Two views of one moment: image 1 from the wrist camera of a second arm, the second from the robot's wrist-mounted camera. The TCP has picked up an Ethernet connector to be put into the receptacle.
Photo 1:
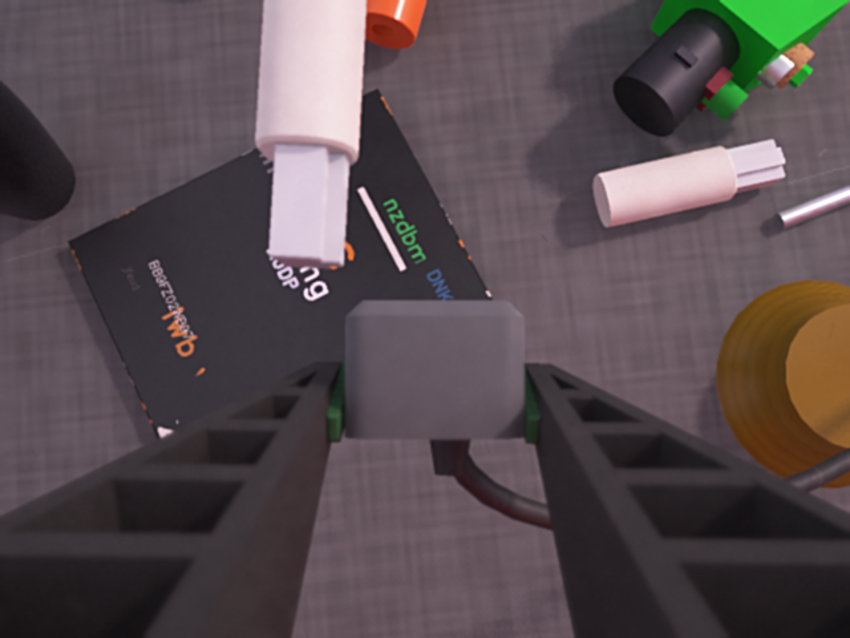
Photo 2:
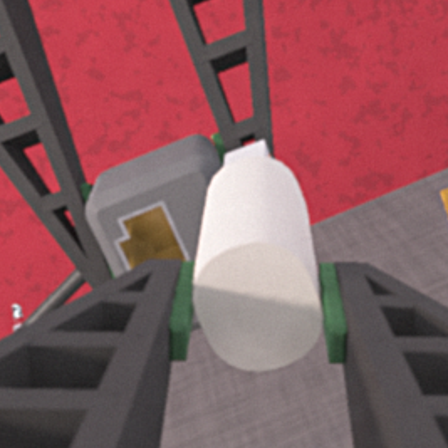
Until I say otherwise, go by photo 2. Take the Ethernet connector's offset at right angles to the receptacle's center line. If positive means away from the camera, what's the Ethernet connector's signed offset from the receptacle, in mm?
-13 mm
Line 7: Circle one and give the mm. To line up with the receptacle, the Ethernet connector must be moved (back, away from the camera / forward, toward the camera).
Back, away from the camera, 13 mm
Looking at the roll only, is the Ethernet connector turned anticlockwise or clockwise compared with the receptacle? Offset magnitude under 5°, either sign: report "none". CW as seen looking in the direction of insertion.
none
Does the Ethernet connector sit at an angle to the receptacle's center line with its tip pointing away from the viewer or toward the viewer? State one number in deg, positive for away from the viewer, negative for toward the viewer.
0
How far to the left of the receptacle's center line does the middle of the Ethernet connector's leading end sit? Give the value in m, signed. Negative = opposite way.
-0.017
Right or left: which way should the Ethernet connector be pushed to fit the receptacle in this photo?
It should be pushed to the left.
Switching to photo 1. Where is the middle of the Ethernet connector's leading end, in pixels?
(301, 263)
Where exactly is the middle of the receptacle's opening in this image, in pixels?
(449, 306)
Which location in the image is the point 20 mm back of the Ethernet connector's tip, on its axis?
(309, 120)
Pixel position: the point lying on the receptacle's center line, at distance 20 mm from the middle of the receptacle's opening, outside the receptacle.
(449, 170)
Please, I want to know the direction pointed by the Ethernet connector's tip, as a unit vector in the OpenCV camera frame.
[-0.05, 1.00, -0.05]
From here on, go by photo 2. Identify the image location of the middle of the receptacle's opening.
(156, 244)
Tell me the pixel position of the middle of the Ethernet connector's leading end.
(257, 179)
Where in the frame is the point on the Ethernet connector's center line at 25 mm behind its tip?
(257, 228)
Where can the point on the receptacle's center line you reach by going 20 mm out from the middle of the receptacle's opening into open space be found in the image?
(149, 288)
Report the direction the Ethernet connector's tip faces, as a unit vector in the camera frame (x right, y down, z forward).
[0.02, -0.30, 0.95]
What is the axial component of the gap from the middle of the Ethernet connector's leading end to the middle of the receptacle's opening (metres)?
0.005
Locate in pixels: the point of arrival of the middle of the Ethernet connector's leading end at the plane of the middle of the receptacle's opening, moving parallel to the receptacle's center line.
(256, 170)
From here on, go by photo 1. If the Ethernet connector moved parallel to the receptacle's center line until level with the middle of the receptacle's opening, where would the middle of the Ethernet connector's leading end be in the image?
(301, 302)
